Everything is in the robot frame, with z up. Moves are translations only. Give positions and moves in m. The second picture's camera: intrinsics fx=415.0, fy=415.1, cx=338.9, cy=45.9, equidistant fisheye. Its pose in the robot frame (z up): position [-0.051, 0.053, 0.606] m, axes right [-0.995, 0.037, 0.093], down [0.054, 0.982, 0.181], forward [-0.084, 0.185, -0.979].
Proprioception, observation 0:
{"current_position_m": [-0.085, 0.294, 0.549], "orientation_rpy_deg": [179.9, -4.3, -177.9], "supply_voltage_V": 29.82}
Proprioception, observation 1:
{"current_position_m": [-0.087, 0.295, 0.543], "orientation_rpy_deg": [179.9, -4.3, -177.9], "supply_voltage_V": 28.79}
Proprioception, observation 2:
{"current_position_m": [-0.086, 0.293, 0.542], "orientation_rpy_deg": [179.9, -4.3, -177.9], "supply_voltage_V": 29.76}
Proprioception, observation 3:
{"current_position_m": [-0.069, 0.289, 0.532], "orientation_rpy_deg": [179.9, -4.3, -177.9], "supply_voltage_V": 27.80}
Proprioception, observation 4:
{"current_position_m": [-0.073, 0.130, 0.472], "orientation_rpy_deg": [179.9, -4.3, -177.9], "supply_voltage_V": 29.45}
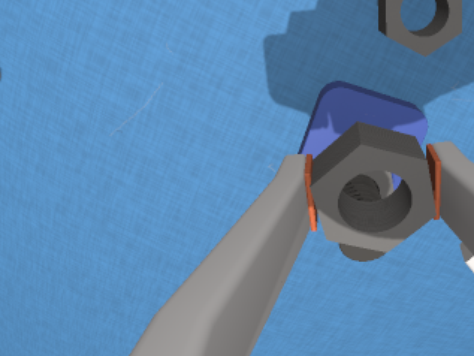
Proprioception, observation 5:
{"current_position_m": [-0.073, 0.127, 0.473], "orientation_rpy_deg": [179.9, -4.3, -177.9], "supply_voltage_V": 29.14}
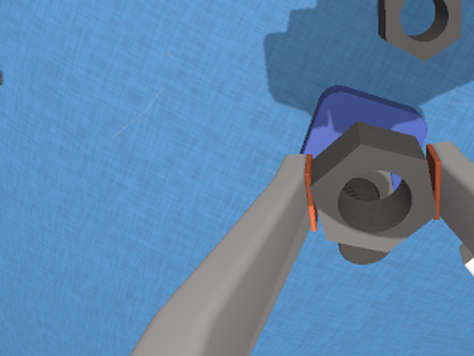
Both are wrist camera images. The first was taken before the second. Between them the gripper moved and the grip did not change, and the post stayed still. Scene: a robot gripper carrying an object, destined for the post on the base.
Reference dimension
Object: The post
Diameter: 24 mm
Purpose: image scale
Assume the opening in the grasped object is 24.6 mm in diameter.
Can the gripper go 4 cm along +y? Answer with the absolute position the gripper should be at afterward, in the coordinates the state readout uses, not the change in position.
[-0.073, 0.167, 0.473]
